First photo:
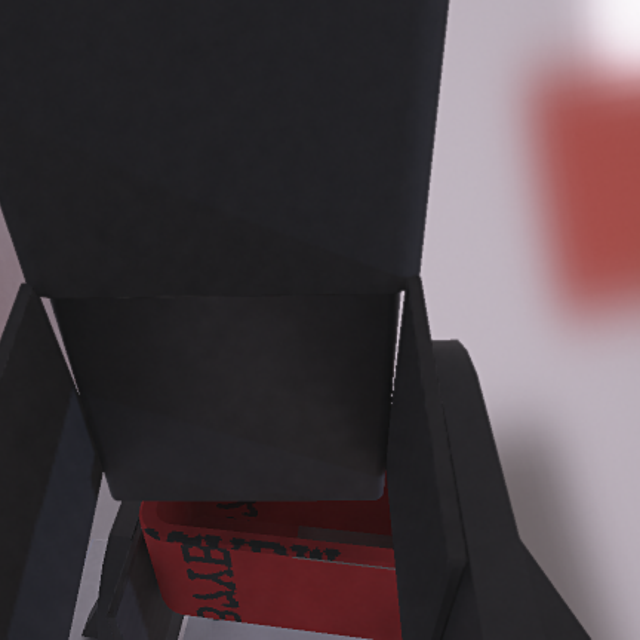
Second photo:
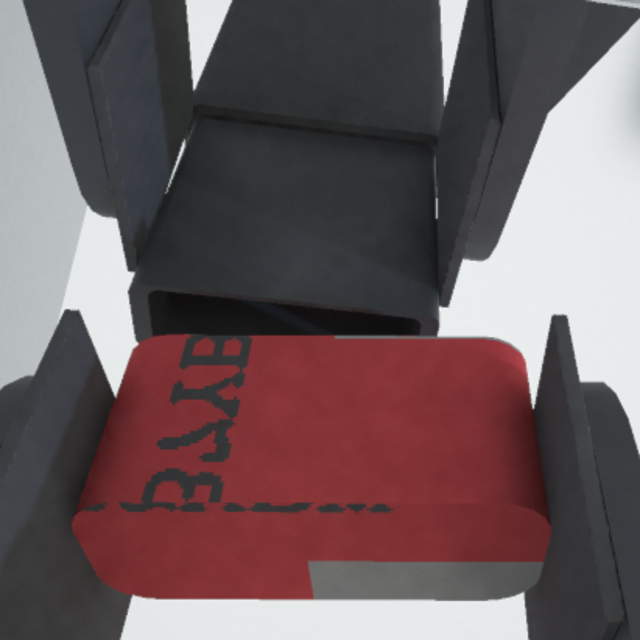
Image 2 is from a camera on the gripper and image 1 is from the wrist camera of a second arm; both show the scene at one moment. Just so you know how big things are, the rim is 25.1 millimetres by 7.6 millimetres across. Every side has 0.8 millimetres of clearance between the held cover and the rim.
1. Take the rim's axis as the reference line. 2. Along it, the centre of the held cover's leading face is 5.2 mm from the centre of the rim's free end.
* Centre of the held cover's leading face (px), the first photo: x=294, y=496
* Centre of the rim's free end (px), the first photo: x=248, y=466
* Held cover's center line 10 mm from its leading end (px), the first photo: x=297, y=552
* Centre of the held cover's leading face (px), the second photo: x=330, y=388
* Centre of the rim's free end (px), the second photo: x=285, y=332
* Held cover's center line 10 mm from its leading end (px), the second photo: x=320, y=499
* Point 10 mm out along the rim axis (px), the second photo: x=268, y=430
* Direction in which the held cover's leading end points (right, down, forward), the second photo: [0.00, -0.69, 0.72]
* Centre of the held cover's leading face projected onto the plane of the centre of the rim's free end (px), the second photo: x=335, y=340
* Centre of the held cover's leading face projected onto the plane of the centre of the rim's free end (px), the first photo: x=292, y=463
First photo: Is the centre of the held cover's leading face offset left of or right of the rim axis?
Right
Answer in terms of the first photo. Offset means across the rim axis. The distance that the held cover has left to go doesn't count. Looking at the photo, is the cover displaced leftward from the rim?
No
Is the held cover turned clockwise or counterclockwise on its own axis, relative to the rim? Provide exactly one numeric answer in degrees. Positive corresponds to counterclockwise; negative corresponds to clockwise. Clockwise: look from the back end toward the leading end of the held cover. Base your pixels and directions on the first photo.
+8
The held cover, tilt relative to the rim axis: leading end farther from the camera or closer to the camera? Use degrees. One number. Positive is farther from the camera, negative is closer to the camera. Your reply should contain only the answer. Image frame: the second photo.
+1
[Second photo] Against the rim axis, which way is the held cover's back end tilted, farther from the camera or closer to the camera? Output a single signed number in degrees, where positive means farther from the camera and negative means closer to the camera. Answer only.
-1
